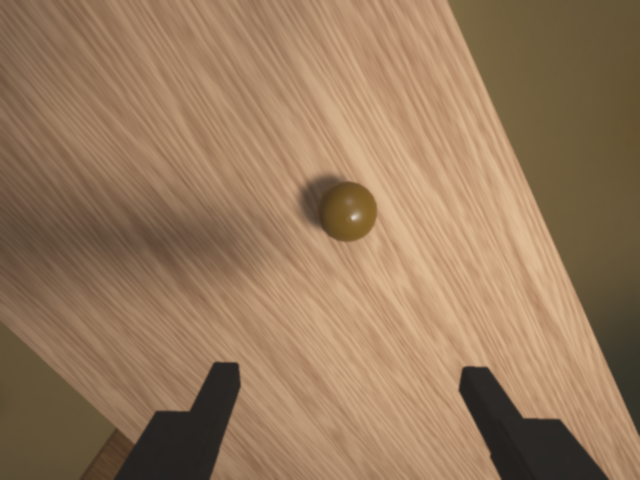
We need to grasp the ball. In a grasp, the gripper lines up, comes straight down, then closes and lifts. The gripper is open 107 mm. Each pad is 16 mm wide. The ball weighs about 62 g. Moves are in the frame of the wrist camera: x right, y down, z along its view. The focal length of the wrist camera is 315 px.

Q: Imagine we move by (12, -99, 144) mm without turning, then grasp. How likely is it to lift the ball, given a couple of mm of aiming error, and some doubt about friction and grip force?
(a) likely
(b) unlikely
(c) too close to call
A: a

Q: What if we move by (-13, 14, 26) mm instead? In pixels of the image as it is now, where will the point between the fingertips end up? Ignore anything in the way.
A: (322, 379)

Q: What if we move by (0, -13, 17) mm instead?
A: (346, 336)
